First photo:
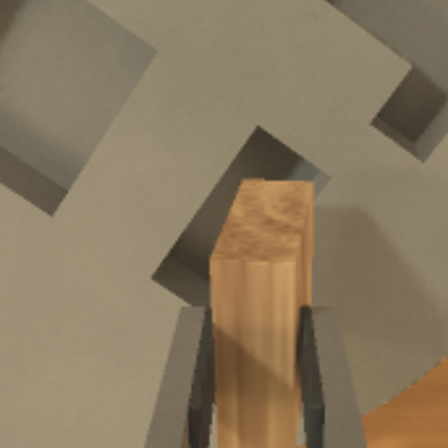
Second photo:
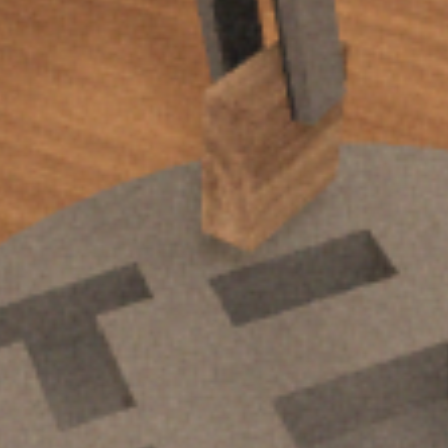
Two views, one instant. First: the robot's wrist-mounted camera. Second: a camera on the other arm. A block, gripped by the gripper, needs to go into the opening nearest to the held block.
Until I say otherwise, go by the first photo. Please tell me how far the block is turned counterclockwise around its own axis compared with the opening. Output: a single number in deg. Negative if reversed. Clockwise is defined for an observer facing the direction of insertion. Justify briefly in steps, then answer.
Across its leading end, its midline runs from [245, 264] to [312, 267]
Matched to the opening, that would run from [250, 247] to [305, 285]
So it's rolled about 35° counterclockwise
So: +35

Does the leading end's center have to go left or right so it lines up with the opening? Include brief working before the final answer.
Leading end at [278, 266], opening at [238, 229]
Gap along the axis ≈ 15.3 mm
Pushed straight in, it lands at [280, 240]
Its miss has a component of 43.4 px right
Scale that way ≈ 5.14 px/mm
Offset = 43.4 / 5.14 = 8.4 mm
So: left

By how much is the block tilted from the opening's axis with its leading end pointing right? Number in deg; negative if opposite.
+4

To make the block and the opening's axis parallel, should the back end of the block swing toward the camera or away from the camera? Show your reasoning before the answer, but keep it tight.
If it were straight, the block would be seen about 19° from end-on
It's seen about 26° from end-on
Its back end leans 26 - 19 = 7° away from the camera, so its leading end points toward the camera
So: toward

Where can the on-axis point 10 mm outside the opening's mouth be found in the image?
[234, 245]

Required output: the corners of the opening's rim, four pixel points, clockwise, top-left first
[257, 125], [331, 177], [220, 325], [150, 278]

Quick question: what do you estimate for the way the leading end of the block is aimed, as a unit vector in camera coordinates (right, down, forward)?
[0.12, -0.46, 0.88]

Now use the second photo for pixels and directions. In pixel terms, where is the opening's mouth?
[303, 276]

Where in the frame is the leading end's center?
[270, 203]

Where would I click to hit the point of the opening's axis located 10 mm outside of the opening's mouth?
[299, 240]

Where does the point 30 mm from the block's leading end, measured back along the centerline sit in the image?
[278, 81]

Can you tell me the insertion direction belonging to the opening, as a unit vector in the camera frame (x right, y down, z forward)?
[0.00, 0.66, 0.75]

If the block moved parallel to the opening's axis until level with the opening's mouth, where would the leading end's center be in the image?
[276, 258]
